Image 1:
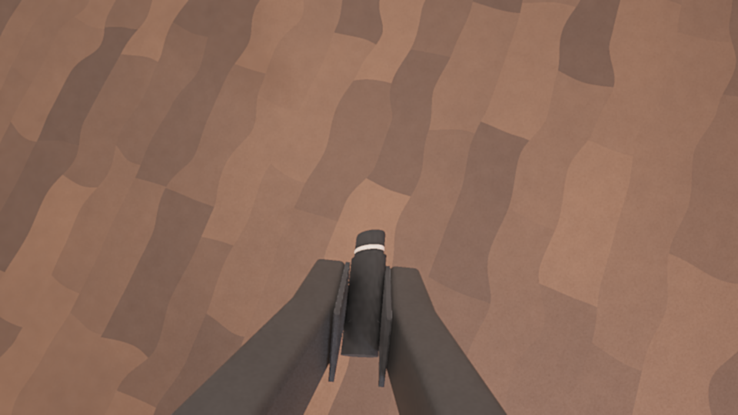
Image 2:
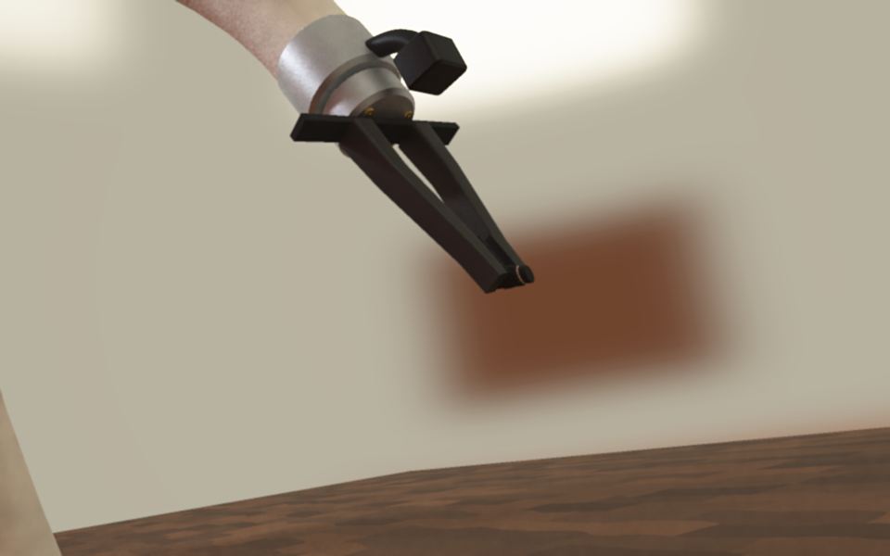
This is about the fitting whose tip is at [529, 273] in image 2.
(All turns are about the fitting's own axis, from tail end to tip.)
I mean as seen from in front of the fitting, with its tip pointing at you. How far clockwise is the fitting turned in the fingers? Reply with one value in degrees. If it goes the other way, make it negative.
-32
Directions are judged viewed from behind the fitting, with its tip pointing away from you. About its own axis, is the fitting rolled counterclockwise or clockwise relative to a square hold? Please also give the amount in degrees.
32° clockwise
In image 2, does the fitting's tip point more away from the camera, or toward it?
toward
